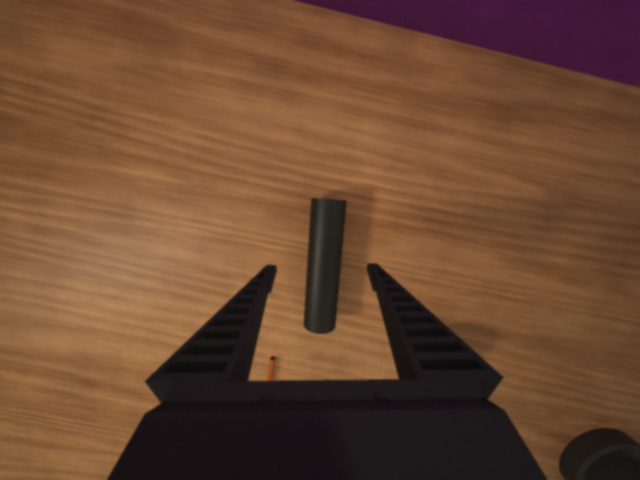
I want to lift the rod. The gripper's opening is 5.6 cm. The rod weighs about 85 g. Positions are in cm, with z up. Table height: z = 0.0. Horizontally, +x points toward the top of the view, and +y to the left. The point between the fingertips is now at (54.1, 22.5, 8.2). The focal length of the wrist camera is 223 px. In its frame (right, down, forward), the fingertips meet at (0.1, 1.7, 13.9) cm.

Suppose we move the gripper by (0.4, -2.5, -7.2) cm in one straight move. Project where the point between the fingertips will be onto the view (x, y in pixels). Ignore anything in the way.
(347, 239)

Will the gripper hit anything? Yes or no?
Yes
